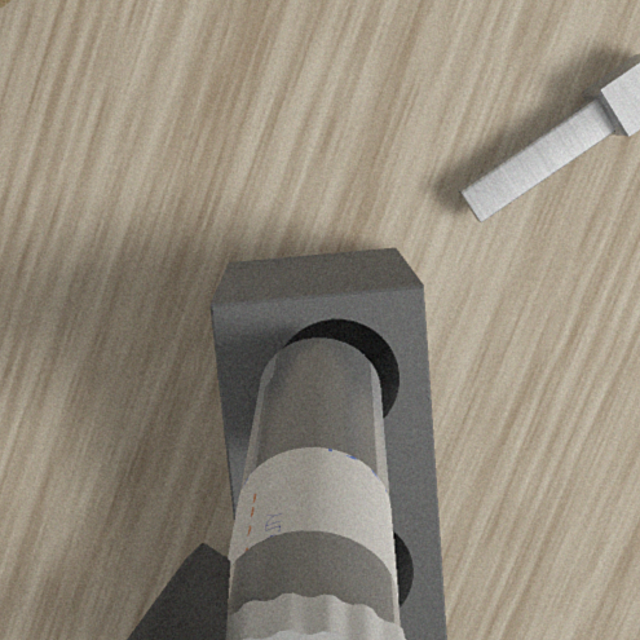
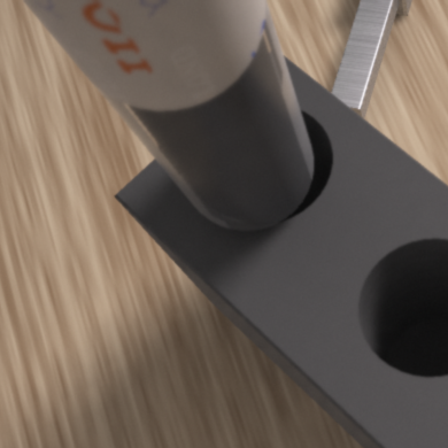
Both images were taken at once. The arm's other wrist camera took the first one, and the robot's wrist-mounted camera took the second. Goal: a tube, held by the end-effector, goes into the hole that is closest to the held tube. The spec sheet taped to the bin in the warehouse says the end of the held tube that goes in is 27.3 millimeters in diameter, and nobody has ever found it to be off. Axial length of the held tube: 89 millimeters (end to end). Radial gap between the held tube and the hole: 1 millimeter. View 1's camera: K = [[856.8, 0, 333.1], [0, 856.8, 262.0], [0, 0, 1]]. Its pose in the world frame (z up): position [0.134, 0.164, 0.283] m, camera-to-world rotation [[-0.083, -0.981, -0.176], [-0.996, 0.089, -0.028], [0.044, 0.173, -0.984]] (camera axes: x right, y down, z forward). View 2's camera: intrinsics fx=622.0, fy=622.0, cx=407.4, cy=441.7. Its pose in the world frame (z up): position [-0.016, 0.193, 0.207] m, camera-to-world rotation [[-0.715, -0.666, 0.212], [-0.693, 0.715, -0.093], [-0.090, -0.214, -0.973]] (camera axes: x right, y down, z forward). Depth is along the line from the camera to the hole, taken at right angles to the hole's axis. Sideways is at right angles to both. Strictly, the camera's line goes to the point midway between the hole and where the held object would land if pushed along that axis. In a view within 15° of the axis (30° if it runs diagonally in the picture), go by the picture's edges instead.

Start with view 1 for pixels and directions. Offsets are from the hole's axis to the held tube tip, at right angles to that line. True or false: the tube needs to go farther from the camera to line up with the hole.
False

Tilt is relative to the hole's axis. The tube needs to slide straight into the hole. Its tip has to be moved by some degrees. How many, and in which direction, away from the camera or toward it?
11 degrees, away from the camera.

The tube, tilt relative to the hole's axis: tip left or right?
Right
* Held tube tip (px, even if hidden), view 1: [320, 390]
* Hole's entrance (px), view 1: [336, 380]
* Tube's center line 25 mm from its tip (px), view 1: [317, 452]
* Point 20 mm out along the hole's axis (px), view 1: [341, 410]
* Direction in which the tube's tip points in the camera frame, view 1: [0.01, -0.36, 0.93]
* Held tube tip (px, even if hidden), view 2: [248, 167]
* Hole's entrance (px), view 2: [265, 163]
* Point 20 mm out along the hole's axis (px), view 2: [230, 91]
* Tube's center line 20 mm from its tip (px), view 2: [218, 112]
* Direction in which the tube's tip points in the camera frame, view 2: [0.00, 0.04, 1.00]
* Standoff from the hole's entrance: 3.7 mm
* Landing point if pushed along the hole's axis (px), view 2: [254, 178]
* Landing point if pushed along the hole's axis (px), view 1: [319, 385]
